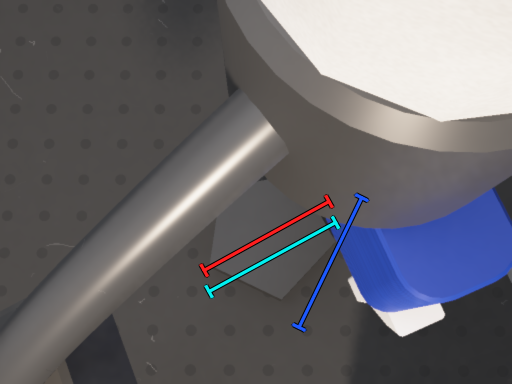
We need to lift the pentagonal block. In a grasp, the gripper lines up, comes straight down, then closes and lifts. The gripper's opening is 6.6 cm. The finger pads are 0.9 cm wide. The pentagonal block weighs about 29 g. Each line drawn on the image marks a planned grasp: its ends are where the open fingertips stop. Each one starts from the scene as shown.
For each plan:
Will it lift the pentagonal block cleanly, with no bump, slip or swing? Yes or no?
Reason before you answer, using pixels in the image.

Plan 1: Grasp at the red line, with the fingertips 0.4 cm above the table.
Open fingertips: (204, 270) and (329, 201)
Way in: clear.
The fingers overlap it by 1.1 cm from their tips.
Width at the pads: 5.3 cm
Once gripped, the pads press on it head-on.
Weight: about 29 g
Center of mass: (268, 235), 0.3 cm horizontally from the middle of where it's gripped
The pads can hold that.
Answer: Yes

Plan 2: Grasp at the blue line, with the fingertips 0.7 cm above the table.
Open fingertips: (299, 327) and (361, 197)
Way in: clear.
The fingers overlap it by 0.8 cm from their tips.
They only catch its edge, so the first finger pushes it aside.
Answer: No
